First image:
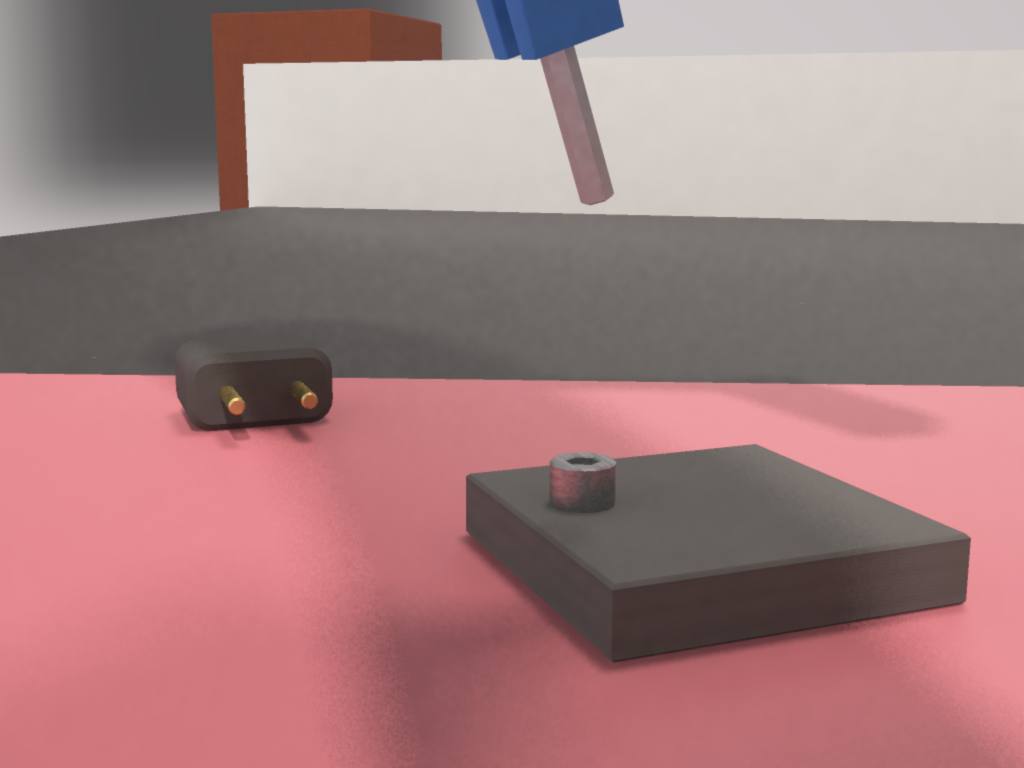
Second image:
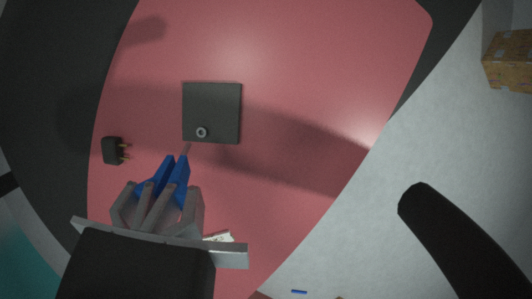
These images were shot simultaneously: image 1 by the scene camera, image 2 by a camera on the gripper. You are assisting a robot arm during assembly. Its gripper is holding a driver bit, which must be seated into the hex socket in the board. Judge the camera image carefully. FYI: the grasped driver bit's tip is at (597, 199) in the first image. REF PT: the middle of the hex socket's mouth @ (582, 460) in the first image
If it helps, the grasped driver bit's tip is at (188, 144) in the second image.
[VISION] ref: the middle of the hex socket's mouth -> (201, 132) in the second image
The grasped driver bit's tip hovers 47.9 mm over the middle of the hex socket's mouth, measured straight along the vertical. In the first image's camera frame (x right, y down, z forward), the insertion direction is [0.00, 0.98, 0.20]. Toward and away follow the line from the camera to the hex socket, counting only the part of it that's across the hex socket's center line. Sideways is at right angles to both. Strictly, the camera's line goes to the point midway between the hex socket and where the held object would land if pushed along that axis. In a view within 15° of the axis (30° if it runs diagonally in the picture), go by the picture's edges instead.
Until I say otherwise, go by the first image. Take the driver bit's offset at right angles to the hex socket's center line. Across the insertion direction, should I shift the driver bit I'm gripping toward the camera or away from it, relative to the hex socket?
I should shift it away from the camera.

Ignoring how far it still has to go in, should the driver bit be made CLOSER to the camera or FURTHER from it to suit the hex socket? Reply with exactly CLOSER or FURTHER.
FURTHER

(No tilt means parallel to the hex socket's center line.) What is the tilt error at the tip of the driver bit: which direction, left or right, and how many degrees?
Right, 16°

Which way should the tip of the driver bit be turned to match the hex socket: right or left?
Left

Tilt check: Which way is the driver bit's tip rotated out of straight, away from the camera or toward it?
The tip is rotated 12° away from the camera.

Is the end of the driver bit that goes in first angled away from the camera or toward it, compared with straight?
away

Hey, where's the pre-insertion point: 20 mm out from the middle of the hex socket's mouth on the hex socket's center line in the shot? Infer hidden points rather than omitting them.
(584, 353)

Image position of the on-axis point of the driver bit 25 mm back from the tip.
(558, 58)

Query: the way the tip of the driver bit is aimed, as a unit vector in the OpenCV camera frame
[0.29, 0.89, 0.36]

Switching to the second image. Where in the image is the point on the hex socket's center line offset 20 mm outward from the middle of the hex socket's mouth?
(194, 136)

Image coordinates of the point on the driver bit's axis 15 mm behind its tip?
(183, 154)

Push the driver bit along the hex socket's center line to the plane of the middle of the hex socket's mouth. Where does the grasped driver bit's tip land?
(205, 132)

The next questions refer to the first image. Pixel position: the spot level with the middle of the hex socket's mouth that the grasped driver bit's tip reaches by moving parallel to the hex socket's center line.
(593, 467)

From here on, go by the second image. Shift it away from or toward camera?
Away

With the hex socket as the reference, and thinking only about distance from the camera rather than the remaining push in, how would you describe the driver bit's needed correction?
Further from the camera

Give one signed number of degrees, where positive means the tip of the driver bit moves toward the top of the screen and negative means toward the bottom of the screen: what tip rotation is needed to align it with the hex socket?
-18
